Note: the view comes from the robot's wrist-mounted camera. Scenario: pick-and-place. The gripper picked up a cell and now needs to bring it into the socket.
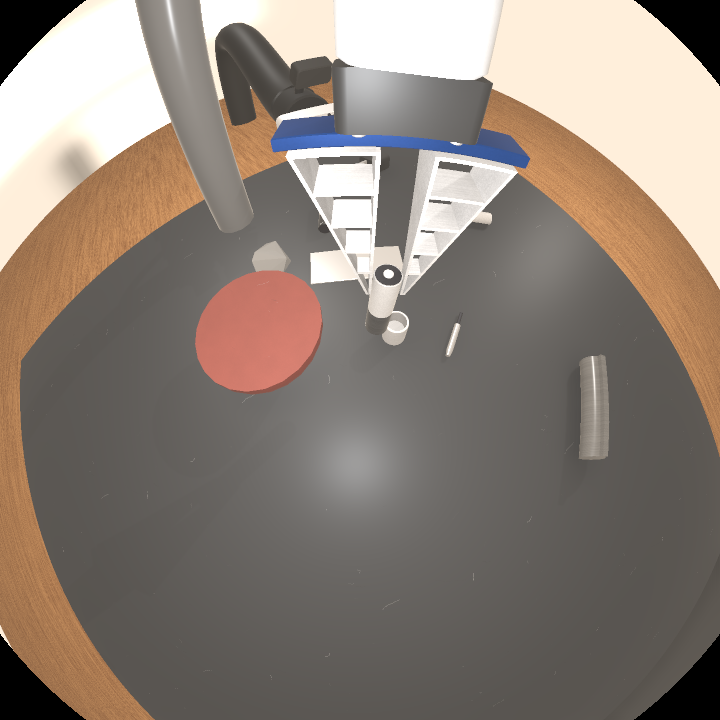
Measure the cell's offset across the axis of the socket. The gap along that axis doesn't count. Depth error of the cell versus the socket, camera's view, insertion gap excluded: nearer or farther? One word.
nearer

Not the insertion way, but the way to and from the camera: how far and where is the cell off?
29 mm too close to the camera

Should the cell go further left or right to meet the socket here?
right

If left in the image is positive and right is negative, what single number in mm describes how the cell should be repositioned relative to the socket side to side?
-17 mm

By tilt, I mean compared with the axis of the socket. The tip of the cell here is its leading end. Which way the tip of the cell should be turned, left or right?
It should be turned to the right.
